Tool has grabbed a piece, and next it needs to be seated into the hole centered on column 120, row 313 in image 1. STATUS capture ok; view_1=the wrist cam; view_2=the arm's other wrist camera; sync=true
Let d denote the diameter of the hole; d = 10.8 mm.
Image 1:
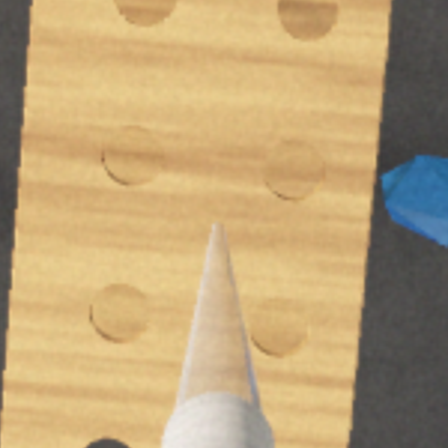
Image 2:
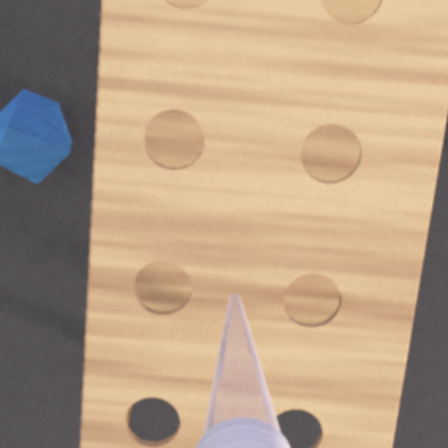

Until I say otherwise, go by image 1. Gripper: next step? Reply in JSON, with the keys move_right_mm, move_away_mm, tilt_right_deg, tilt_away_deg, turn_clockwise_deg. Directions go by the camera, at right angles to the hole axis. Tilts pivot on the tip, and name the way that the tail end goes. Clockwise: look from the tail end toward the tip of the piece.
{"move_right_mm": -14.2, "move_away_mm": 23.1, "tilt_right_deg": 0, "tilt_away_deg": -2, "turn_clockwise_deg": 0}
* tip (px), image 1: [218, 228]
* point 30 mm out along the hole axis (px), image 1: [98, 409]
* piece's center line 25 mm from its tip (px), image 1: [218, 305]
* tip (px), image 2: [234, 298]
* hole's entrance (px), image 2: [331, 154]
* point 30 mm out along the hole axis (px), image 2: [354, 197]
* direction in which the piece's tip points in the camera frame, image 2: [0.00, -0.26, 0.96]
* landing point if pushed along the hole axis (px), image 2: [233, 266]
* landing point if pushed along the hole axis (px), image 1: [218, 194]
